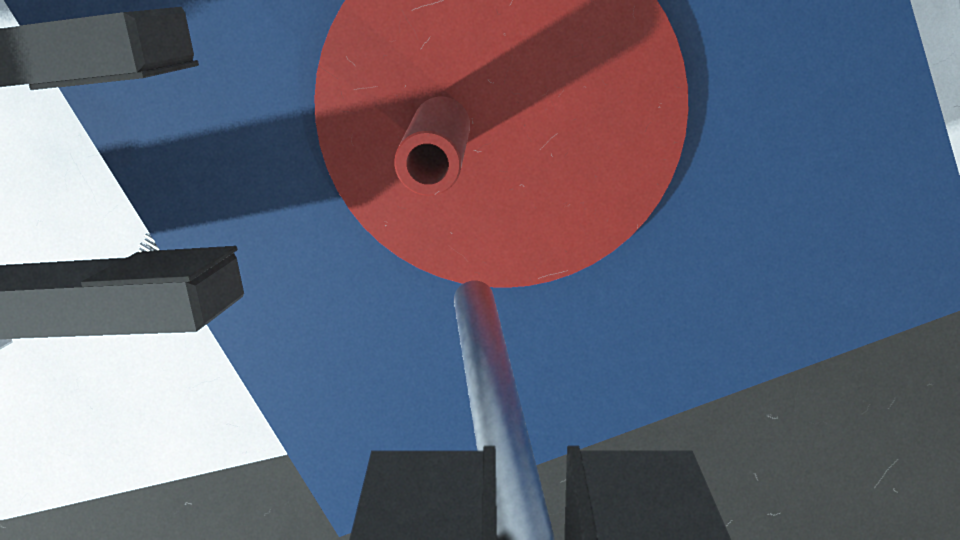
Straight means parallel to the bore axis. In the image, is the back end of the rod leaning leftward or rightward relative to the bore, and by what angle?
Rightward, 8.2°
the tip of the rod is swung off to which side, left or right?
left
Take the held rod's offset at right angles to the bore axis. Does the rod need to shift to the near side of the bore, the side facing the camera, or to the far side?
near
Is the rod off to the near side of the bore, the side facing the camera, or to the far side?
far
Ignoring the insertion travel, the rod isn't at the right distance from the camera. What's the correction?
Bring it closer to the camera.
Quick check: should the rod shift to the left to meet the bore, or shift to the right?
It should shift to the left.
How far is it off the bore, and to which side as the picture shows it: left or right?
14.0 mm to the right
